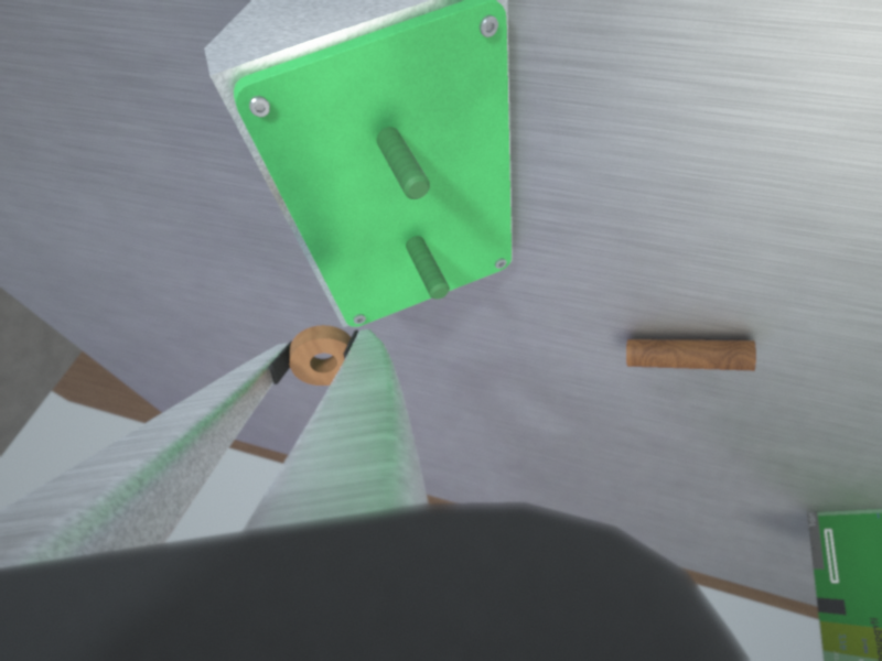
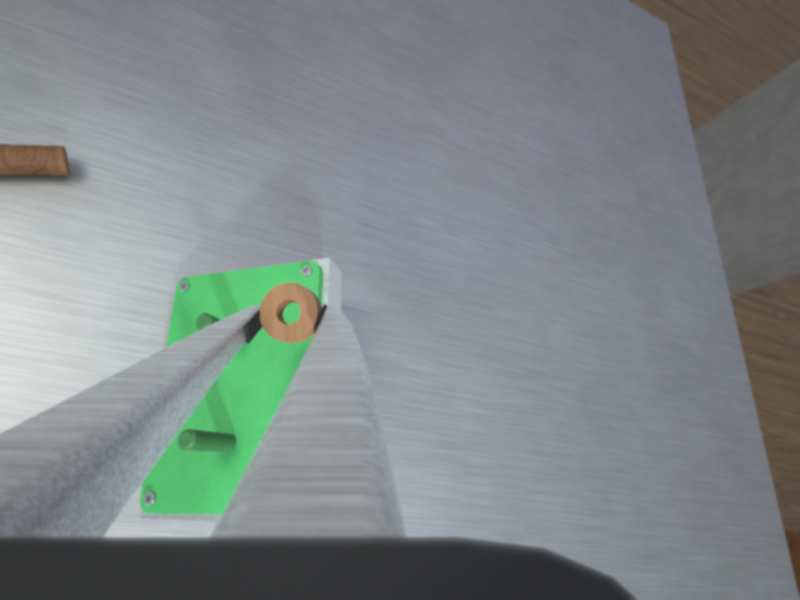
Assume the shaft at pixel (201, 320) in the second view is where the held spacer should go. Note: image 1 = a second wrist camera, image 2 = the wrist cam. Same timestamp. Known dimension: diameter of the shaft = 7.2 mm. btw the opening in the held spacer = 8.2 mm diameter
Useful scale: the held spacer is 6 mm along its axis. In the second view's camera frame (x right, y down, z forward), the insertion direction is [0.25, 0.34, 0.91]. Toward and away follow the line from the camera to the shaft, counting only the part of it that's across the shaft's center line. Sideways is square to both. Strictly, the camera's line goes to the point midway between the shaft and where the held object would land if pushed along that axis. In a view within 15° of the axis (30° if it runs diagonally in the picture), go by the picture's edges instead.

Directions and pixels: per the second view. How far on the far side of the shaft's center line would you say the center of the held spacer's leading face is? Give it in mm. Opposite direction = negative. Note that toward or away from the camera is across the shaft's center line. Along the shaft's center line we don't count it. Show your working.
The second view: leading end at (294, 314), shaft at (201, 320)
The first view: leading end at (323, 348), shaft at (440, 293)
Let g be the gap along the axis, d the offset away from the second view's camera, and s the offset downward in the second view
s ≈ -18.0 mm
In the second view it looks -24.9 mm out along the axis: 0.66 g + 0.75 d + 0.06 s = -24.9
In the first view it looks -40.2 mm across the axis (right is positive): 0.77 d + 0.64 s = -40.2
Solving: g = 6.2 mm, d = -37.2 mm
Final answer: -37.2

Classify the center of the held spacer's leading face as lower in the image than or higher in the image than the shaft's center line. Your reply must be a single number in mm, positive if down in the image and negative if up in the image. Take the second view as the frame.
-18.0

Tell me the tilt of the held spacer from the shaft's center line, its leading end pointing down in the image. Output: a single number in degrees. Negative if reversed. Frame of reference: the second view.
-7

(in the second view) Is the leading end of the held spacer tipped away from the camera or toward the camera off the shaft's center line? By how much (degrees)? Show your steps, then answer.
If it were straight, the held spacer would be seen about 33° from end-on
It's seen about 20° from end-on
Its tail end leans 33 - 20 = 13° toward the camera, so its leading end points away from the camera
Final answer: Away, 13°

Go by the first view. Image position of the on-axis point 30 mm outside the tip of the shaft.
(477, 364)

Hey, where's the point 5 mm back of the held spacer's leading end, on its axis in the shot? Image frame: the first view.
(323, 360)

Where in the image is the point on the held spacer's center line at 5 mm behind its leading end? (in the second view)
(289, 312)

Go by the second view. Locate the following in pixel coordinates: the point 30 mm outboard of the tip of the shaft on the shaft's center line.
(141, 292)

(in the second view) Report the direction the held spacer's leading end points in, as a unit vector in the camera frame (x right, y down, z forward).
[0.12, 0.14, 0.98]

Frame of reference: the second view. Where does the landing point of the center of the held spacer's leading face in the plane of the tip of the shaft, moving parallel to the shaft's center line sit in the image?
(302, 319)

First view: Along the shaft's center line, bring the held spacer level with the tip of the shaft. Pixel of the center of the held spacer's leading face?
(318, 334)
